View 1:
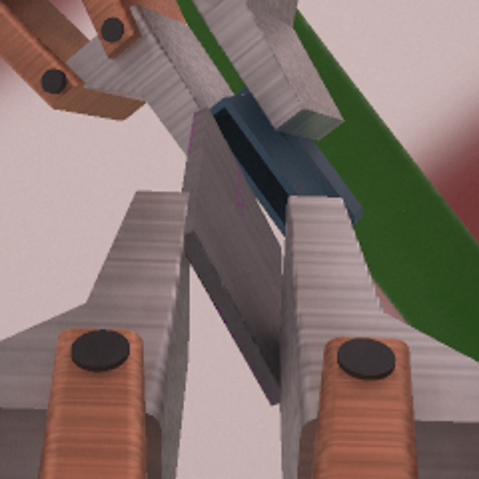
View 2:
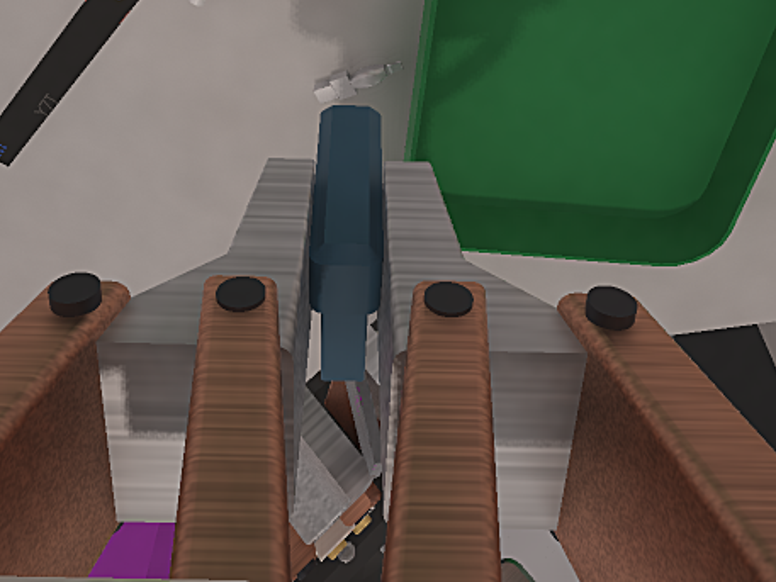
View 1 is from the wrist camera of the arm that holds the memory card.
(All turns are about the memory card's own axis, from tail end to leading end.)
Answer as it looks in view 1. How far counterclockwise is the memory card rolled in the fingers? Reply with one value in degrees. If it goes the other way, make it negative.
+27

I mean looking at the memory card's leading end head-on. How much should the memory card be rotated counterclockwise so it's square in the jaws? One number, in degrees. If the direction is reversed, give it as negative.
+27

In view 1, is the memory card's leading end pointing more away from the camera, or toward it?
away
